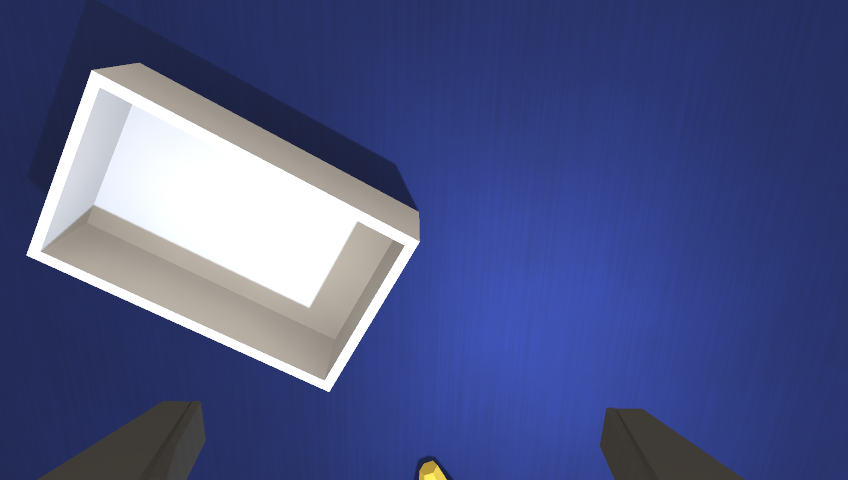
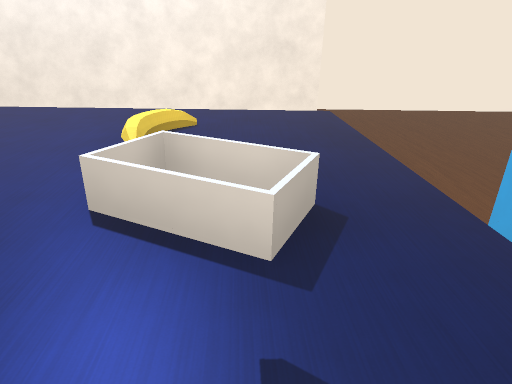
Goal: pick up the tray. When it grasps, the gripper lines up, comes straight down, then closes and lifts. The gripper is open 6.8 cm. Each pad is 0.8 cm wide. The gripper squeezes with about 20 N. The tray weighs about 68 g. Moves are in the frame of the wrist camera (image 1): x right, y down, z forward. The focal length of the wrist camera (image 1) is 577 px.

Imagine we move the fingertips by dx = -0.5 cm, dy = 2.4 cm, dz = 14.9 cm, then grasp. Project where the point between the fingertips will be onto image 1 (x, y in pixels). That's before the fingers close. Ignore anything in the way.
(404, 369)

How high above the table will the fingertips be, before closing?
2.0 cm

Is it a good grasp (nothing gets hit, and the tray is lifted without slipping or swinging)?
No

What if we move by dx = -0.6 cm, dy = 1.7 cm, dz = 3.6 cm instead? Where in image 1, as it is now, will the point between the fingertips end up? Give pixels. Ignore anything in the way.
(382, 445)
